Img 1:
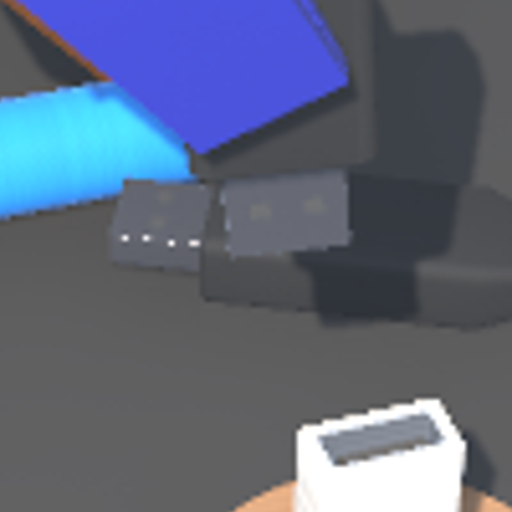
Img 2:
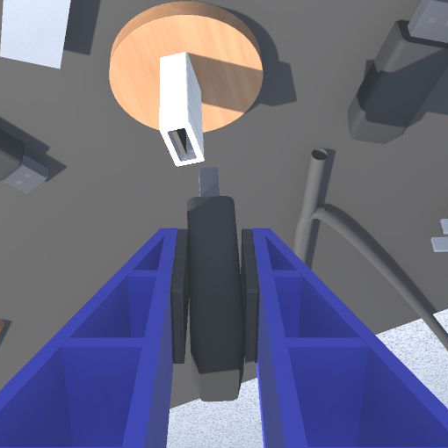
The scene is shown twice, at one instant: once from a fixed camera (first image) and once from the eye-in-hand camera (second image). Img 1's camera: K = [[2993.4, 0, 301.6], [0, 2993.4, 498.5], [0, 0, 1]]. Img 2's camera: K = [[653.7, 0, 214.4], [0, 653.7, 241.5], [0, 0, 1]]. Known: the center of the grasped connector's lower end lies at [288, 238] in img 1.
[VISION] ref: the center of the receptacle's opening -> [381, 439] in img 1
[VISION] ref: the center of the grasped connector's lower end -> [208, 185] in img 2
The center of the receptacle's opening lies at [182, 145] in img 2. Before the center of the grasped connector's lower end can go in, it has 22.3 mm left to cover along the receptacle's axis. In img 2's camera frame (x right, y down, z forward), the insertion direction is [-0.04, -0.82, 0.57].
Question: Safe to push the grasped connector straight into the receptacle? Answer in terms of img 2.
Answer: Not yet. Tilt the grasped connector's tail end 5 deg farther from the camera, pivoting on its tip. Twist it 14 deg counterclockwise, as seen from its tail end. Shift the grasped connector 6 mm left and 10 mm farther from the camera. Then guide it straight in.
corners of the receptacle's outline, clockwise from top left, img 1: [316, 436], [428, 411], [446, 442], [333, 468]
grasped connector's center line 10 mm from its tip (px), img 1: [282, 159]
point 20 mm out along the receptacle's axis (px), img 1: [392, 292]
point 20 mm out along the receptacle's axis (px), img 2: [183, 203]
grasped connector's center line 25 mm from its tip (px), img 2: [213, 268]
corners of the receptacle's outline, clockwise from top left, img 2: [166, 131], [184, 127], [197, 158], [180, 161]
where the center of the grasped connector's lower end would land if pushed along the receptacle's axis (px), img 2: [205, 118]
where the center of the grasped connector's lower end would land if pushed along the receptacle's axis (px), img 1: [280, 403]
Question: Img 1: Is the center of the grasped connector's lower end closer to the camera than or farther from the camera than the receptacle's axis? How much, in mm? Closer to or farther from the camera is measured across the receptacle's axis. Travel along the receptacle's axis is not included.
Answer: 5 mm farther
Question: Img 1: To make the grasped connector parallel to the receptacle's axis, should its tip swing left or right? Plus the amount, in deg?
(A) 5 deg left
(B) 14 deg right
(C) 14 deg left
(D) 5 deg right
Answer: A
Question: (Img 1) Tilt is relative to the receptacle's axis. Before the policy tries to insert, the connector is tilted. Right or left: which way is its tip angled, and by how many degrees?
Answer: Right, 5 degrees
